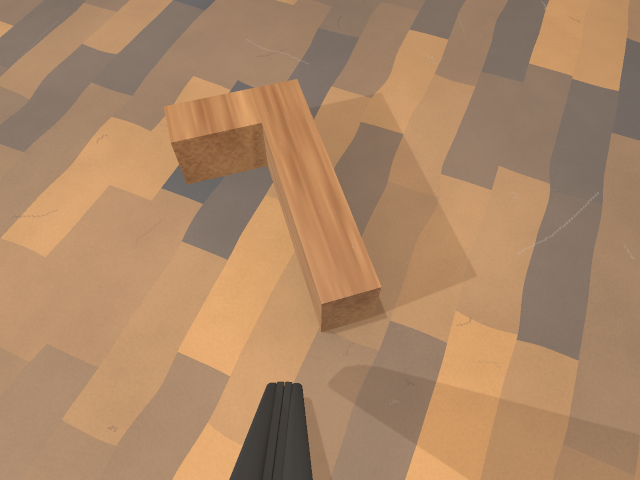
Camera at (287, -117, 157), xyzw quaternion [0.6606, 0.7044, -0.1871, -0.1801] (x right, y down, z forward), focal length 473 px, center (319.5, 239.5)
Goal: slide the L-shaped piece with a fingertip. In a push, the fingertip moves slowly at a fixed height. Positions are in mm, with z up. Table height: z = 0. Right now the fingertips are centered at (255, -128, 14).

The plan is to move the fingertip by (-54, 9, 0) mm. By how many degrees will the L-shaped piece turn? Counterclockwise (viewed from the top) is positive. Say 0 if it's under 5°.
15

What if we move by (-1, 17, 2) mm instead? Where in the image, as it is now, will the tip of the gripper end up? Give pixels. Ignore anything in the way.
(341, 387)
